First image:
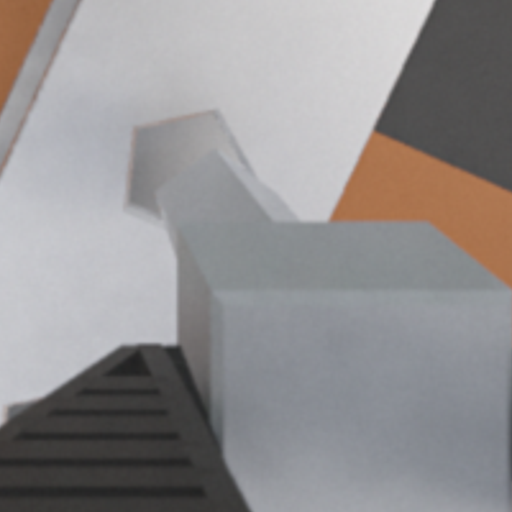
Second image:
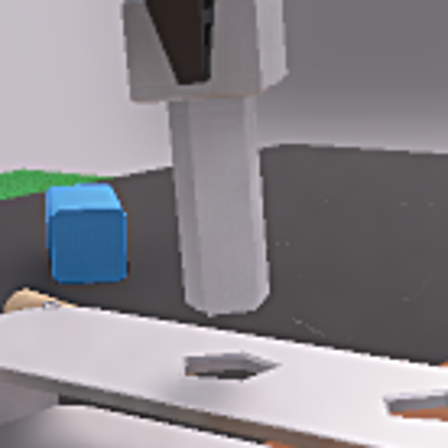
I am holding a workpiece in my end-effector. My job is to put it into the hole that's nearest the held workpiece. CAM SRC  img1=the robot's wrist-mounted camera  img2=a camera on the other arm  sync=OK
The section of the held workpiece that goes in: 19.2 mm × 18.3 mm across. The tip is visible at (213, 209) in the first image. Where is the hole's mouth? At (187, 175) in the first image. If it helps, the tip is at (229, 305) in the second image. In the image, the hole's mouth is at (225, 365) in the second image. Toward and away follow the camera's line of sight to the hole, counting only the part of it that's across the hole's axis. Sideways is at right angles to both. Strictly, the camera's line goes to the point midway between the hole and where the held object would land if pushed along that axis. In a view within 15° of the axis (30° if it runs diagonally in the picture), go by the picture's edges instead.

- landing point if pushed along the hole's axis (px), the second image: (230, 364)
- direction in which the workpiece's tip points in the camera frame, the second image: [0.10, 0.95, 0.28]
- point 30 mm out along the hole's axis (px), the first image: (230, 248)
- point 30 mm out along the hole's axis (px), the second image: (223, 234)
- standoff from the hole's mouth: 13.7 mm

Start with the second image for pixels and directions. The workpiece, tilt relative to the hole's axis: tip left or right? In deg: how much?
right, 4°

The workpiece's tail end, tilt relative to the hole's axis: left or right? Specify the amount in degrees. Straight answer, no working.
left, 4°
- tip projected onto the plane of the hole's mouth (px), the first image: (194, 178)

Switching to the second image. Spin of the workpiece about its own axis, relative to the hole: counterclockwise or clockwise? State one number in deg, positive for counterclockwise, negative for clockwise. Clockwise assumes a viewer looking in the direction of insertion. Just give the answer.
24
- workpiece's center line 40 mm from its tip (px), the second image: (214, 126)
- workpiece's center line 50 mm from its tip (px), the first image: (306, 353)

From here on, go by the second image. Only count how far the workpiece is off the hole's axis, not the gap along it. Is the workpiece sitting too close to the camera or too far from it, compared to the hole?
Too far

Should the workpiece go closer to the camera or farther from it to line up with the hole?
Closer

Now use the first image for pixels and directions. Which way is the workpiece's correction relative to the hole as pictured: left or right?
Left

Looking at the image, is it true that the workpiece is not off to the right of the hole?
No
